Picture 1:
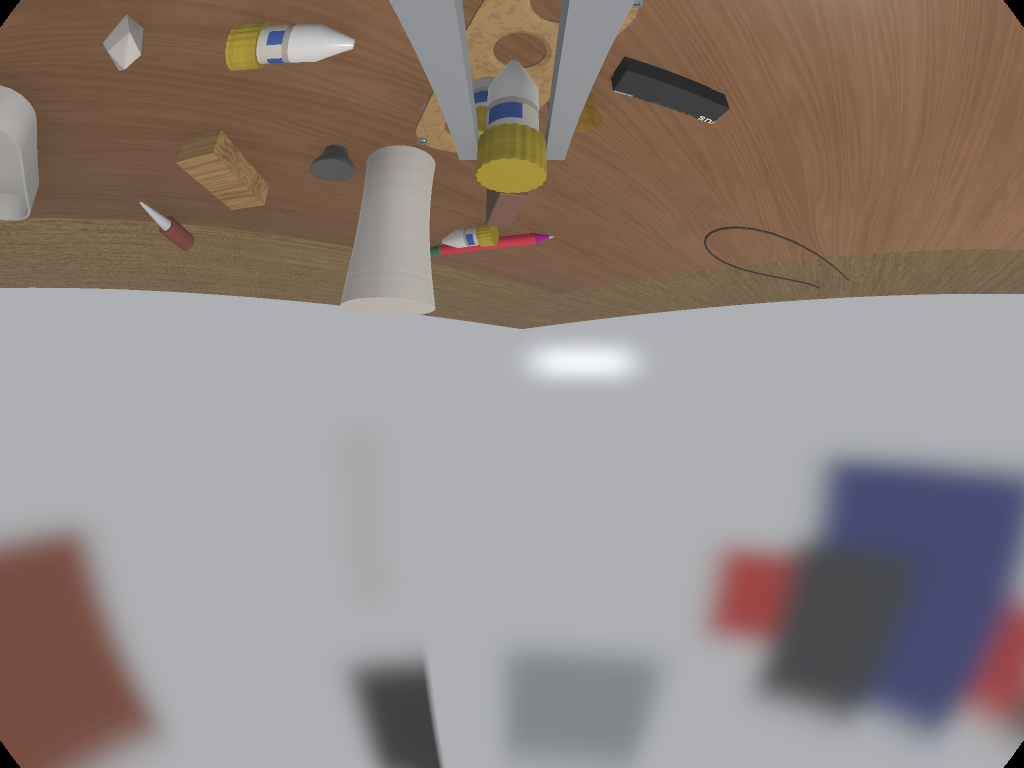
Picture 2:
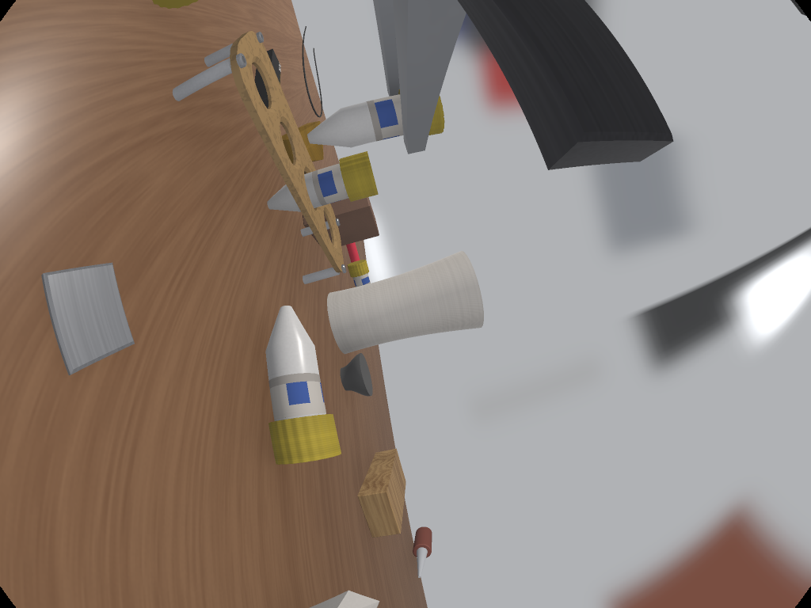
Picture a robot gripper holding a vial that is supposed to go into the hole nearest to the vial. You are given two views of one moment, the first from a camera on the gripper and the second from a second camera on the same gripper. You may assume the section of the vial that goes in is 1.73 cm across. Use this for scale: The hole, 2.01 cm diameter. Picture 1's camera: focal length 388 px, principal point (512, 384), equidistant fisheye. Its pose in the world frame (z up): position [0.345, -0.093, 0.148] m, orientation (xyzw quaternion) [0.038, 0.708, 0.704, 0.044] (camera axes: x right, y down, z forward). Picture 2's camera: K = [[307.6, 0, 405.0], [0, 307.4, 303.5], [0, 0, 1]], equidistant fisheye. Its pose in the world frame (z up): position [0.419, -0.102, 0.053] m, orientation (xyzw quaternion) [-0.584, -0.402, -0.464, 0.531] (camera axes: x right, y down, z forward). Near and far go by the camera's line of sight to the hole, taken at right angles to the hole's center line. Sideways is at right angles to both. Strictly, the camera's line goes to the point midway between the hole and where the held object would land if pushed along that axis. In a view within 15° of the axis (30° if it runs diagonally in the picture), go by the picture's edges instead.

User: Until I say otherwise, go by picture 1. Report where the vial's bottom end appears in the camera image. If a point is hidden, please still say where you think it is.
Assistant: (514, 64)
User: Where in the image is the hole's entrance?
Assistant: (519, 53)
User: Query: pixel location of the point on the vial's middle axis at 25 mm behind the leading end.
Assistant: (512, 110)
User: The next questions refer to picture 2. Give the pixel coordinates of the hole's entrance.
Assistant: (290, 142)
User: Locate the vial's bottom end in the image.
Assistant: (309, 138)
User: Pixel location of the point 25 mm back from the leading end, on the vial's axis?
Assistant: (369, 121)
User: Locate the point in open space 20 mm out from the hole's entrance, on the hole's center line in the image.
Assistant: (336, 127)
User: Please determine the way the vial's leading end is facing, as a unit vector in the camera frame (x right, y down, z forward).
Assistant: [-0.97, 0.24, 0.01]
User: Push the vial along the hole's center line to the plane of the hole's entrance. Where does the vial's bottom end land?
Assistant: (290, 145)
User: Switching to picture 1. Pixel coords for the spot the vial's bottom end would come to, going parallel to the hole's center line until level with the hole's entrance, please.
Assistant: (514, 51)
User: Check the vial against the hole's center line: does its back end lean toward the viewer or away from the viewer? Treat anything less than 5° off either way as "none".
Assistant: none
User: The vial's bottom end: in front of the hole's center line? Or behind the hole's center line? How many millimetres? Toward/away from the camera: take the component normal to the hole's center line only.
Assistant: 1.2 mm in front
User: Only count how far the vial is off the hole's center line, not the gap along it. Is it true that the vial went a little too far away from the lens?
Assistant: No
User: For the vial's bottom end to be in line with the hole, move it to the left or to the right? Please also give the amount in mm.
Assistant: 2.1 mm right
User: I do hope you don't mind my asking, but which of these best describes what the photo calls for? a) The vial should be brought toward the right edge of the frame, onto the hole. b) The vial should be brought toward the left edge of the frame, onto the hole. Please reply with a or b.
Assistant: a
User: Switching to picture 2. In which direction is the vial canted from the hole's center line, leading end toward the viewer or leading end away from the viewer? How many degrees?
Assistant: 0.6° away
